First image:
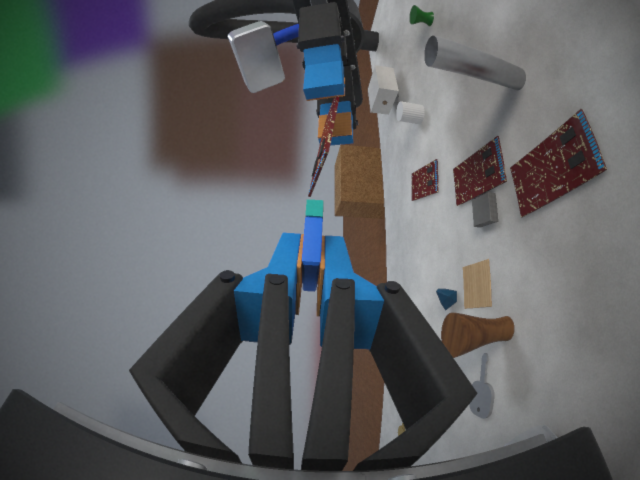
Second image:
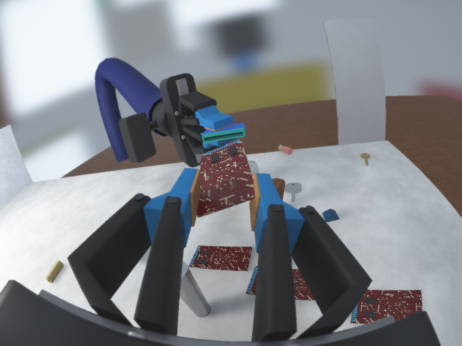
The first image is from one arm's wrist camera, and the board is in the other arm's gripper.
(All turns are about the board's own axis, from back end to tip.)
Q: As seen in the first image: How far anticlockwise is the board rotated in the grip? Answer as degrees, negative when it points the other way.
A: -26.1
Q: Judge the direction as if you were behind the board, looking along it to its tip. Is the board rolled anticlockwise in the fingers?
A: Yes
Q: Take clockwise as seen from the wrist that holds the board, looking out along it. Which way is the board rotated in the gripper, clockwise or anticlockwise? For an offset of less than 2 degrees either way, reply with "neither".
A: Anticlockwise
